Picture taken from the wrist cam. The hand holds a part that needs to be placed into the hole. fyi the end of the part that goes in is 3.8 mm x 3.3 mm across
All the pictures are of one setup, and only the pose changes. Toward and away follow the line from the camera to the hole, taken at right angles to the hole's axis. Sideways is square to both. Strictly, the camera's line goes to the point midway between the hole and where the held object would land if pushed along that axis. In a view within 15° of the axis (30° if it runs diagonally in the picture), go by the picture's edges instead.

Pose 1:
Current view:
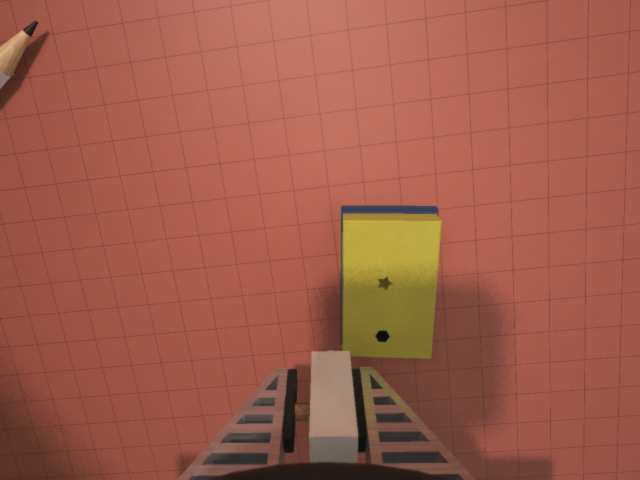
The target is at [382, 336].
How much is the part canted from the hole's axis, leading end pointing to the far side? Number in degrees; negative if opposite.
-5
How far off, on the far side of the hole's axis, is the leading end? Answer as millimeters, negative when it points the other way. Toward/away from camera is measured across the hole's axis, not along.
5.5
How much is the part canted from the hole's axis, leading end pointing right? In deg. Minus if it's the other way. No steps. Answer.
-3
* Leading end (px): [330, 354]
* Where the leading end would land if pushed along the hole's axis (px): [330, 352]
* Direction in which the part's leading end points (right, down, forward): [0.00, -0.39, 0.92]
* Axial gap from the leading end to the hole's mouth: 1.1 mm

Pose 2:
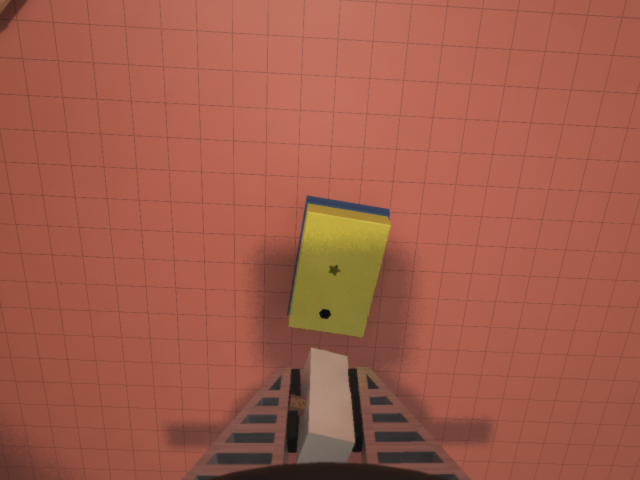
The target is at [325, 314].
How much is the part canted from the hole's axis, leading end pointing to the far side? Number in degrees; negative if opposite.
0
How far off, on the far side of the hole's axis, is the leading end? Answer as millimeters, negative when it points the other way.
1.6
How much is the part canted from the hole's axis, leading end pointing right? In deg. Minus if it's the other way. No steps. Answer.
0
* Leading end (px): [324, 354]
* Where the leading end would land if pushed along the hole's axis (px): [323, 317]
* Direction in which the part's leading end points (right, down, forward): [0.00, -0.39, 0.92]
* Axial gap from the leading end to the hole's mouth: 20.2 mm

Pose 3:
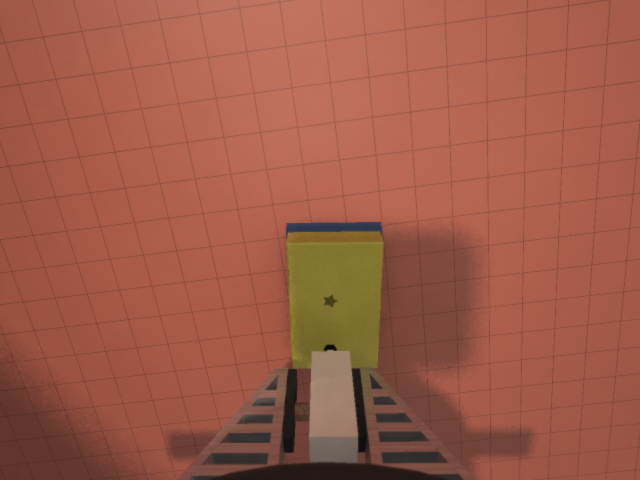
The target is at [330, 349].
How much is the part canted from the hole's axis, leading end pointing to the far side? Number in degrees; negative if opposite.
0
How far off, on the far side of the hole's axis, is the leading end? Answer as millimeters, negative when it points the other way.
0.0
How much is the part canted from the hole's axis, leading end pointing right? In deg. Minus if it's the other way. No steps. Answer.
0
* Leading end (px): [330, 354]
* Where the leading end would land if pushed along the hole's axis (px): [330, 349]
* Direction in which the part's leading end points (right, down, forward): [0.00, -0.39, 0.92]
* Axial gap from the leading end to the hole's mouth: 2.4 mm

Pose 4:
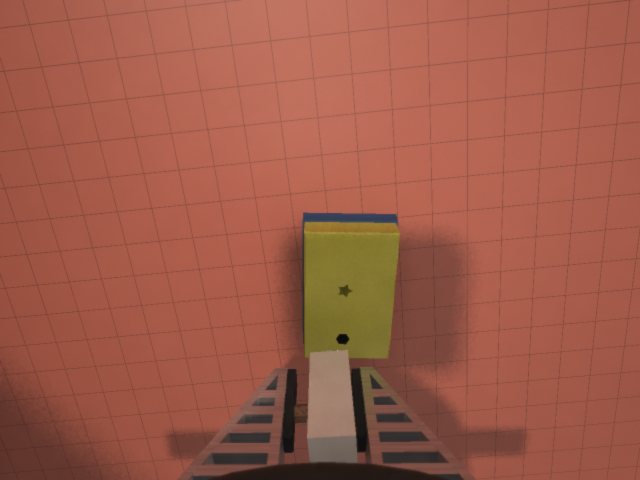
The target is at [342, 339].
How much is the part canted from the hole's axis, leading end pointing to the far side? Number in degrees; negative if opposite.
0
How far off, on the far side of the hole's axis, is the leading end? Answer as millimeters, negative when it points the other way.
1.9
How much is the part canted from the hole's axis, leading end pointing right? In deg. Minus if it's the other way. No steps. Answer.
0
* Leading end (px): [329, 354]
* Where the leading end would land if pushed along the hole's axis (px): [329, 344]
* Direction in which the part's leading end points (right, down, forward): [0.00, -0.39, 0.92]
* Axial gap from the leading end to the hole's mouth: 4.8 mm

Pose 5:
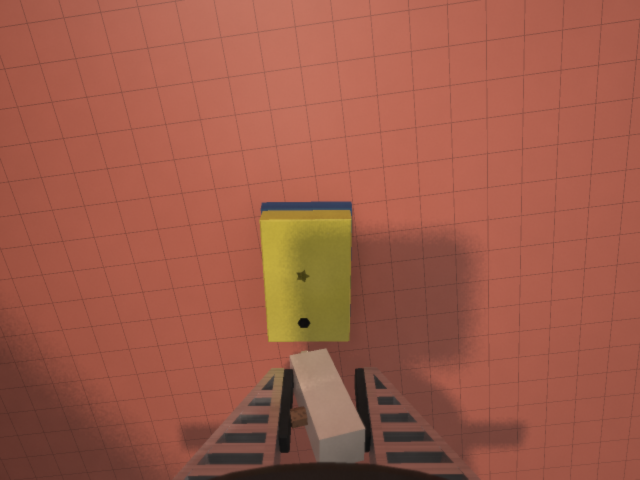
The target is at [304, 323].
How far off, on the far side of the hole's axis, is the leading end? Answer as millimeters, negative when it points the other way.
3.5
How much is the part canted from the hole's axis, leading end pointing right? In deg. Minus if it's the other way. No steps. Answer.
-16
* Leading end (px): [304, 355]
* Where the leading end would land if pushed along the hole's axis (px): [305, 332]
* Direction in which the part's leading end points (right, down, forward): [-0.28, -0.38, 0.88]
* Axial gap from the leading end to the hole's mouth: 11.8 mm

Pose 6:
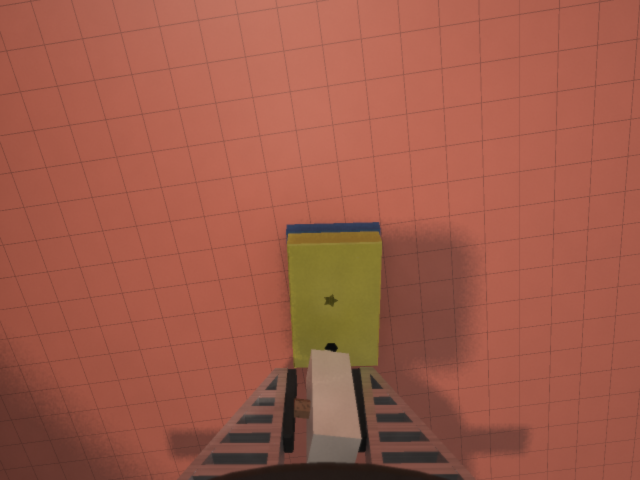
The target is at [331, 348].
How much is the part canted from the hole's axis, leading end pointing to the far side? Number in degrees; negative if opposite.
0
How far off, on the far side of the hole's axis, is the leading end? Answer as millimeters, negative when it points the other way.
-1.0
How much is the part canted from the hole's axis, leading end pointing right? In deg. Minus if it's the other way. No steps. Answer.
-1
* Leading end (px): [326, 354]
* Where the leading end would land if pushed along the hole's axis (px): [326, 345]
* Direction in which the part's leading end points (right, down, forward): [-0.03, -0.38, 0.92]
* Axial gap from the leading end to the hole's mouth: 4.4 mm

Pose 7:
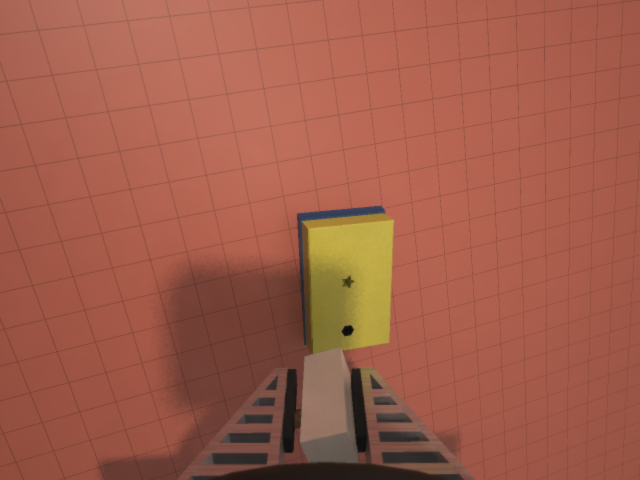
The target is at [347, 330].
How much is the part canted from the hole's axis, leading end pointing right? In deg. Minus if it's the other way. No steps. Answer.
15
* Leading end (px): [327, 354]
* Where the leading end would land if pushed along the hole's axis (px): [320, 341]
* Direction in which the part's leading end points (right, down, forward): [0.00, -0.39, 0.92]
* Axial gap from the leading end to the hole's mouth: 7.6 mm

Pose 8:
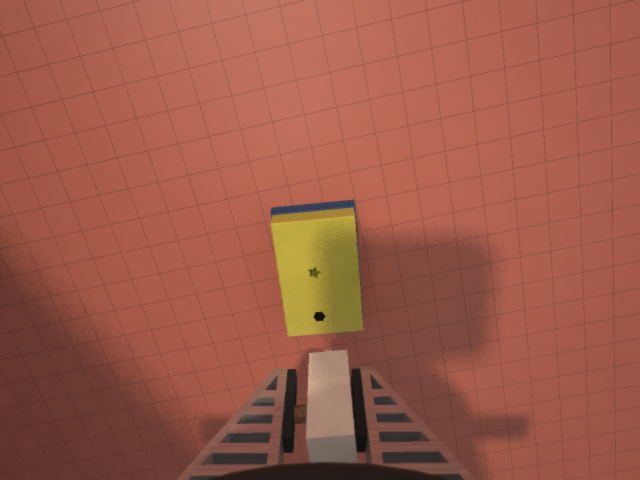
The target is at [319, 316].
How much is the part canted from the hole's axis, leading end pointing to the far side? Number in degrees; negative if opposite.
0
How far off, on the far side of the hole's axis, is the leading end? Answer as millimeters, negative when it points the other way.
0.2
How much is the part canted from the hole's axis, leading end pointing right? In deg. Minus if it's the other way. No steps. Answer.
0
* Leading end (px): [329, 354]
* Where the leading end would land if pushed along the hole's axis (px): [328, 316]
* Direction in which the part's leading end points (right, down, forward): [0.00, -0.39, 0.92]
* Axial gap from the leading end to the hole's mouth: 20.9 mm
